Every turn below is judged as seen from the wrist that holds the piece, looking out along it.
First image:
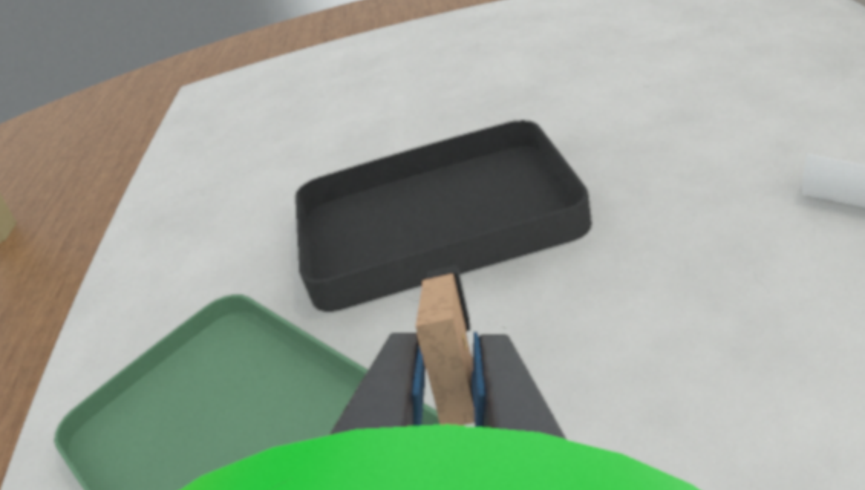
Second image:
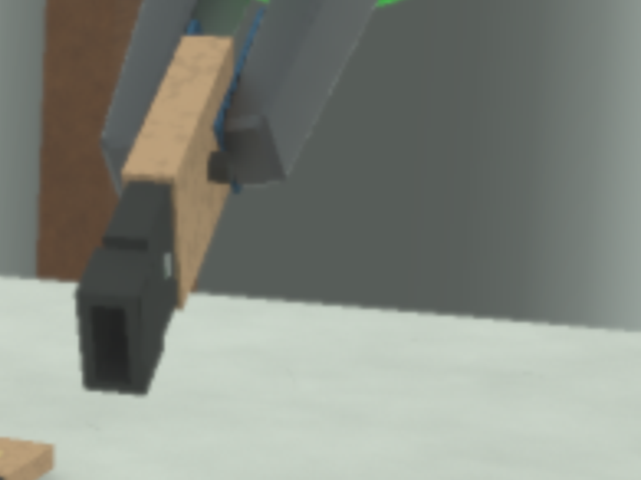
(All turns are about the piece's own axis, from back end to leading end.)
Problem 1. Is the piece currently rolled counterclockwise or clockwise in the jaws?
counterclockwise
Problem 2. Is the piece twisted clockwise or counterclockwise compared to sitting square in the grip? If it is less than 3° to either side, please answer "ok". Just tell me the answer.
counterclockwise
